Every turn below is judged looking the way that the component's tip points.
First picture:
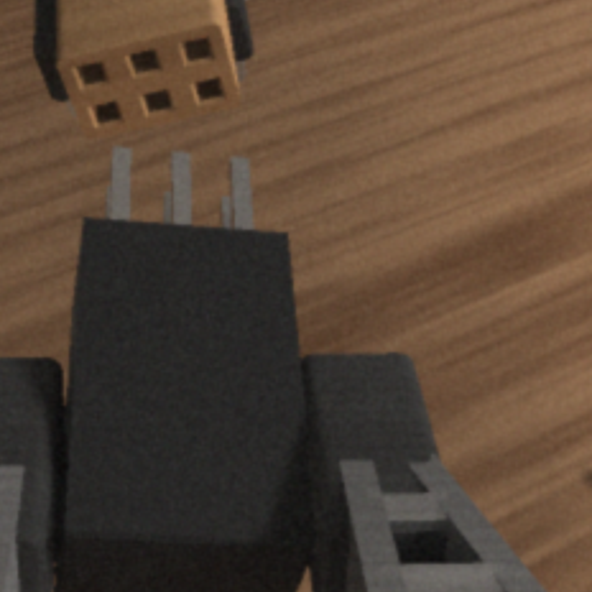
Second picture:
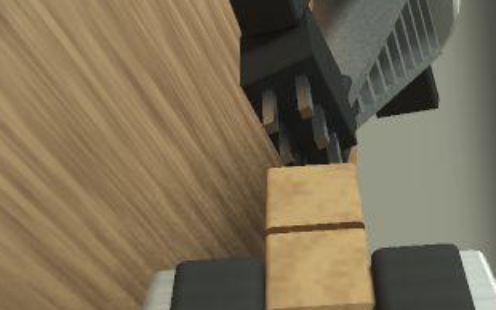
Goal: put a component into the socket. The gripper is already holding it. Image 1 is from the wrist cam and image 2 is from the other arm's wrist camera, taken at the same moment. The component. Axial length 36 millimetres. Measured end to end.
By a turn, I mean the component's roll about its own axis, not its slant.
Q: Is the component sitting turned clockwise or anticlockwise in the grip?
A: clockwise
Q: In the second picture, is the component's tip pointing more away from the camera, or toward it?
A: toward
